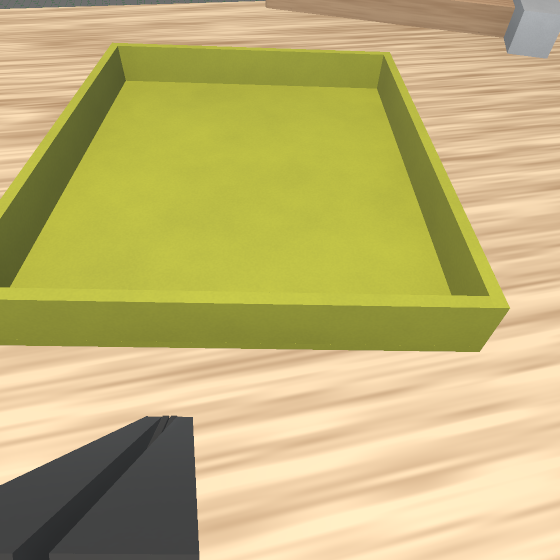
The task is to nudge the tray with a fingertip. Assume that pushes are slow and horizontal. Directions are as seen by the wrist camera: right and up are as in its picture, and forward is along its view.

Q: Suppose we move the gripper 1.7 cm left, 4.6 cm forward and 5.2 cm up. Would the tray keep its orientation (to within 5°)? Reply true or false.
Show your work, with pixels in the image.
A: The push goes from [170, 424] to [156, 219].
In the image, it goes mostly up.
The center of mass is at [244, 164]. Projected to the push's height, it's at [243, 145].
The push's line passes left of the center of mass.
Pushing up, left of the center of mass, turns it clockwise.
Answer: false
